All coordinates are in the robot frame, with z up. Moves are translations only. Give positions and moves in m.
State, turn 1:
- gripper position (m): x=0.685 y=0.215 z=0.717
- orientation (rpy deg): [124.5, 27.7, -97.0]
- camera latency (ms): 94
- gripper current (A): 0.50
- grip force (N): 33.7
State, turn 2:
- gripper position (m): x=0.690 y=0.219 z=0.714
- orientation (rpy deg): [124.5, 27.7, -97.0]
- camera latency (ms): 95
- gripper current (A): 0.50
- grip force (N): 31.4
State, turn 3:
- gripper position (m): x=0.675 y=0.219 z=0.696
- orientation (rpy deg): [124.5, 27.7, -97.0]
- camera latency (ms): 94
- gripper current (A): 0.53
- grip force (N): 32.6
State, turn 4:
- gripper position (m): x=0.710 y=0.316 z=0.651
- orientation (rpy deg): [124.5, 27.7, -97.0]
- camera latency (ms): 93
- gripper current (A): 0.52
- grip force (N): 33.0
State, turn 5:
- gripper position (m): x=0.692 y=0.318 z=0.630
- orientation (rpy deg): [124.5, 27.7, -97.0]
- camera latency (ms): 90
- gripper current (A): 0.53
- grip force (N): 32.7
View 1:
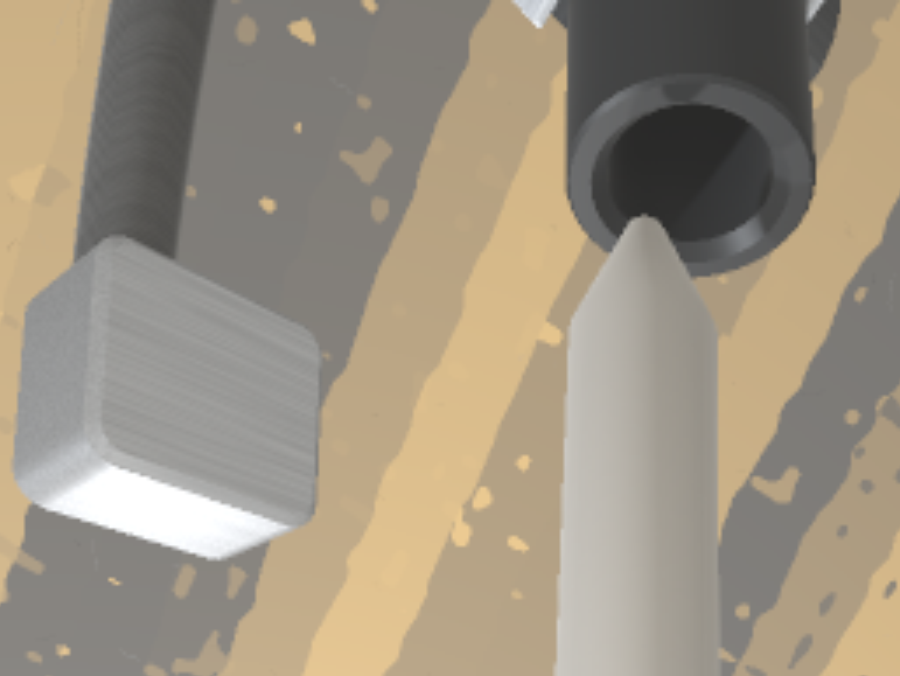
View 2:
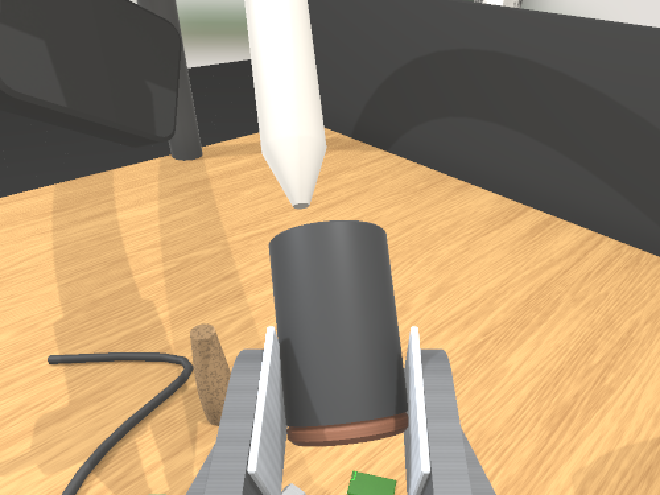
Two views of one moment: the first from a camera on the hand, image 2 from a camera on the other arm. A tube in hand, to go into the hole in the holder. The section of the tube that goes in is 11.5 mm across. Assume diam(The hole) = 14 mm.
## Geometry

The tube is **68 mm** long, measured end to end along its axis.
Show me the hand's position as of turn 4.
x=0.710 y=0.316 z=0.651

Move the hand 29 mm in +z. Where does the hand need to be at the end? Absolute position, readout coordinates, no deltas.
x=0.692 y=0.318 z=0.659
